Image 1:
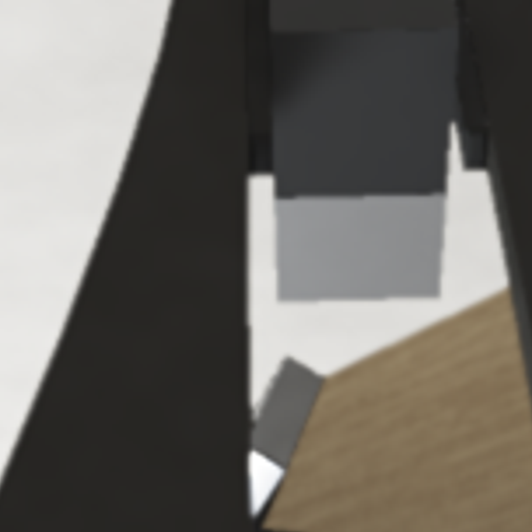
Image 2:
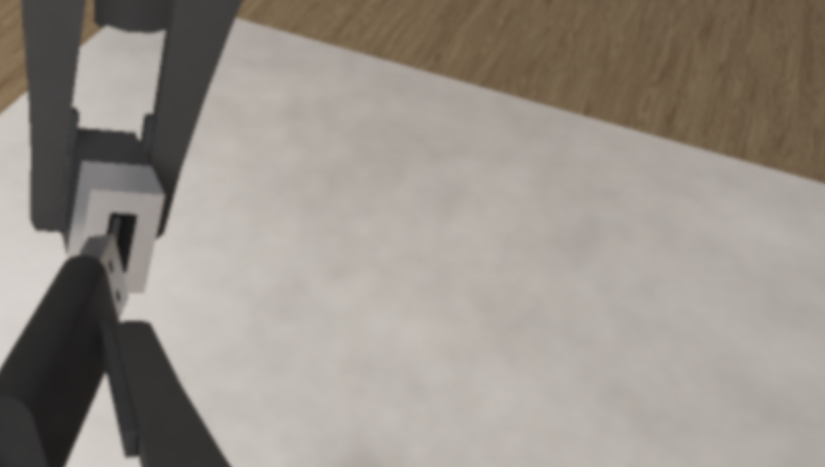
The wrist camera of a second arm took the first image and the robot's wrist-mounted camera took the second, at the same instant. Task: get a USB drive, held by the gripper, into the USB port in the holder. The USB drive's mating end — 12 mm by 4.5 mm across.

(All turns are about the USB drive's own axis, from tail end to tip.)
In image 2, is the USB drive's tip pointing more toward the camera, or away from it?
away

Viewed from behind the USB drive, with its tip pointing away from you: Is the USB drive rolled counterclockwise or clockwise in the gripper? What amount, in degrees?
counterclockwise, 13 degrees

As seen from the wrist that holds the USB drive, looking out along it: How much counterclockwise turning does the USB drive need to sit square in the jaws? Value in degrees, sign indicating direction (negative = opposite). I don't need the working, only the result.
-13

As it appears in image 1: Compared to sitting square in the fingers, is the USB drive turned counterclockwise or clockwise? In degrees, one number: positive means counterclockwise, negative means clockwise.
-13

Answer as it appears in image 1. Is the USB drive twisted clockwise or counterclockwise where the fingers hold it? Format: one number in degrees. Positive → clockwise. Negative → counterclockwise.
13
